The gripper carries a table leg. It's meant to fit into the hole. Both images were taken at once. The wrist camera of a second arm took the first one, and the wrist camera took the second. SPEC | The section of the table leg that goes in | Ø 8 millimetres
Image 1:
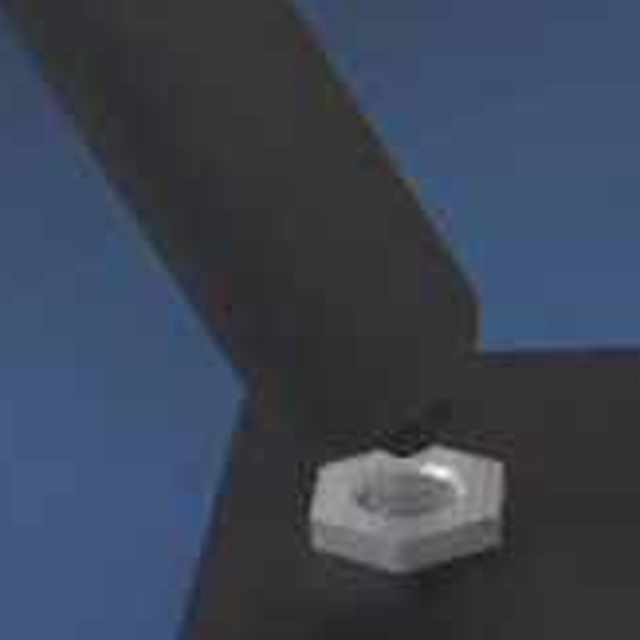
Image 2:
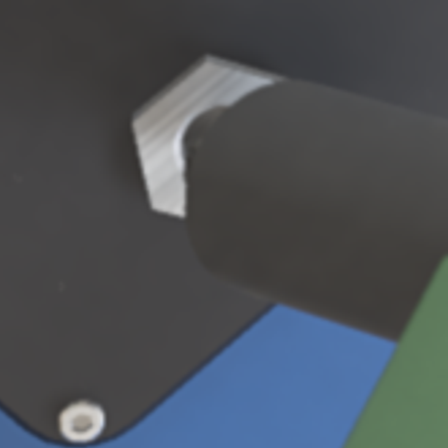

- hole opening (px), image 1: (407, 490)
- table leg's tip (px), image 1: (414, 425)
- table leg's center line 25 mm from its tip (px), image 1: (309, 261)
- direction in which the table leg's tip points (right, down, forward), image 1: [0.40, 0.61, 0.69]
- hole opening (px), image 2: (225, 147)
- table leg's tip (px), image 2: (213, 166)
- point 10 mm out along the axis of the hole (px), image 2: (230, 174)
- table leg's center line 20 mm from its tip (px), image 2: (327, 201)
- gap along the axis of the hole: 6.1 mm
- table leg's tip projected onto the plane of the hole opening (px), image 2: (211, 149)
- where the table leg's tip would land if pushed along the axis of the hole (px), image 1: (418, 483)
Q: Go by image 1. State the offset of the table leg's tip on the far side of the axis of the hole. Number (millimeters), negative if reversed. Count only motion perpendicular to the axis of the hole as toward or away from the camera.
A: +1.2
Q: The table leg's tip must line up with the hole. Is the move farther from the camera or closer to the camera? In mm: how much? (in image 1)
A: 1.2 mm closer
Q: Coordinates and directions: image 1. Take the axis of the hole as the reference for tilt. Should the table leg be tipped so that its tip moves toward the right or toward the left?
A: Its tip should move toward the left.
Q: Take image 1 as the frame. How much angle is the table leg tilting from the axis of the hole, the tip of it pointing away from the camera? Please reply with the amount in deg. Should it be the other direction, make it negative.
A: +24
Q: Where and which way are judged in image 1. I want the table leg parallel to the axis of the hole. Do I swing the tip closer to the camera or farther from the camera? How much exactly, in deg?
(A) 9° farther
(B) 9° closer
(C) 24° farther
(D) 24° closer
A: D
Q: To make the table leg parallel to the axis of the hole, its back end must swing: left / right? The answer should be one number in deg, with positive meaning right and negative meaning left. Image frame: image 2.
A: -31
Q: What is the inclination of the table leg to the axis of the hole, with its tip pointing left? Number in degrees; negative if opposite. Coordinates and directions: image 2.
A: +31
